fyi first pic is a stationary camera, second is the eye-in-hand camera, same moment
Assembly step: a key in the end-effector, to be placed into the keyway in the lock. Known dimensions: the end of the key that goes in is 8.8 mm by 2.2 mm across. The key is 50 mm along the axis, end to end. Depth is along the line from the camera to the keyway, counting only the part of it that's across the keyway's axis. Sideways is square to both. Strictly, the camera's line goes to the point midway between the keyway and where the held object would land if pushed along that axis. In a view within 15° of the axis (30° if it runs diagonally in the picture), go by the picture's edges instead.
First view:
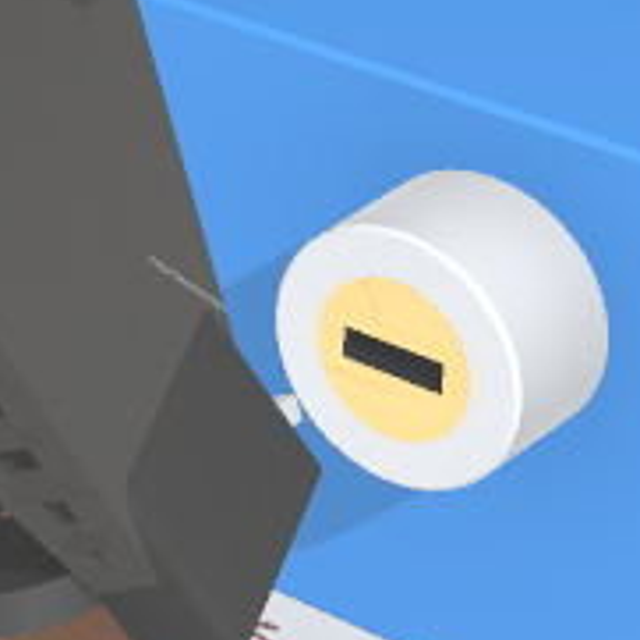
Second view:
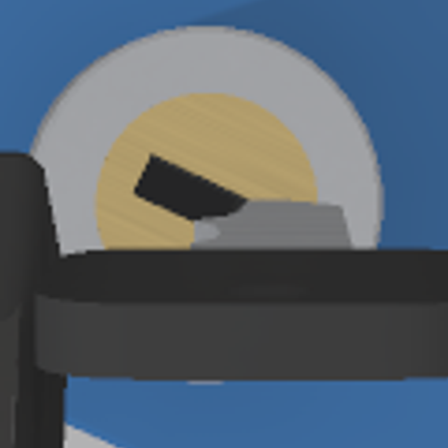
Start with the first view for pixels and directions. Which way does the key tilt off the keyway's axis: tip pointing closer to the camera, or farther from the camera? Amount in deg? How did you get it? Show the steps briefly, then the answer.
Tip at (285, 408)
30 mm back along its center line: (84, 530)
If it were straight, that would be at (57, 556)
The difference has a component of 34.3 px closer to the camera
At about 8.83 px/mm, that's 34.3 / 8.83 = 3.9 mm
Its tail end leans asin(3.9 / 30) = 7° that way, so its tip points farther from the camera
Final answer: farther, 7°
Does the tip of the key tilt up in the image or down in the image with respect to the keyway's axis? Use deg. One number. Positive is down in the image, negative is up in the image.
+1
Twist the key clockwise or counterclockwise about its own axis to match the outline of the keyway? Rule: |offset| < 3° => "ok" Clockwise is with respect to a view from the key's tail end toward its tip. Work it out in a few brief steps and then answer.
Across its tip, its midline runs from (281, 395) to (289, 421)
Matched to the keyway, that would run from (286, 395) to (283, 420)
So it's rolled about 25° counterclockwise
Final answer: clockwise
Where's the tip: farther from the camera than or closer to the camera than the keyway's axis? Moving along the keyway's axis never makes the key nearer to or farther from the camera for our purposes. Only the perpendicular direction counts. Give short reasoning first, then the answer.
Tip at (285, 408), keyway at (392, 360)
Gap along the axis ≈ 11.2 mm
Pushed straight in, it lands at (364, 357)
Its miss has a component of 21.9 px farther from the camera
Scale that way ≈ 8.99 px/mm
Offset = 21.9 / 8.99 = 2.4 mm
Final answer: farther
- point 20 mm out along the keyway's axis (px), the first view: (249, 453)
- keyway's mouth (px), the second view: (207, 204)
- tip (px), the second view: (268, 218)
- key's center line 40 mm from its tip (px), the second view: (268, 309)
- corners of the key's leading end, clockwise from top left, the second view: (247, 200), (290, 200), (290, 236), (247, 236)
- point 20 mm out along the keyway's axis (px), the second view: (238, 217)
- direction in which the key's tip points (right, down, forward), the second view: [0.00, -0.05, 1.00]
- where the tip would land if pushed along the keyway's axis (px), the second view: (249, 211)
